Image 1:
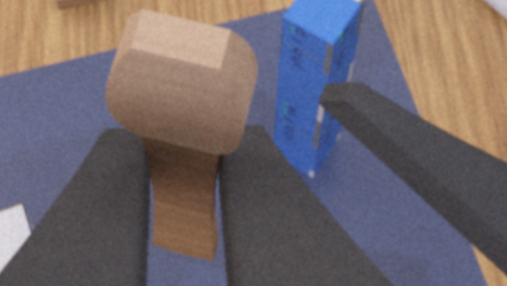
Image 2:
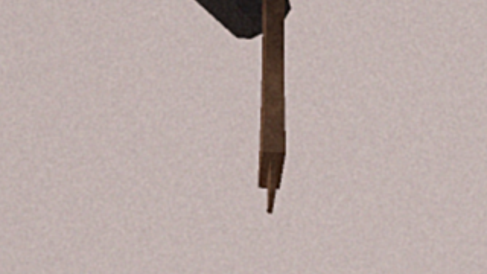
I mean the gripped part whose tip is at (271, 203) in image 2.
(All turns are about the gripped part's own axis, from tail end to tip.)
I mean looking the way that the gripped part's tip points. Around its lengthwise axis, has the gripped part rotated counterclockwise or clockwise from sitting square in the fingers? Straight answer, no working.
clockwise
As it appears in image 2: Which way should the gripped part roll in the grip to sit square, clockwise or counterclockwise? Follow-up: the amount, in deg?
16° clockwise
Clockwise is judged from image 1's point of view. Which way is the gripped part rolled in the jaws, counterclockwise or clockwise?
clockwise
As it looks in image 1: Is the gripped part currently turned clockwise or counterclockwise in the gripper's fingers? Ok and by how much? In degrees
16° clockwise
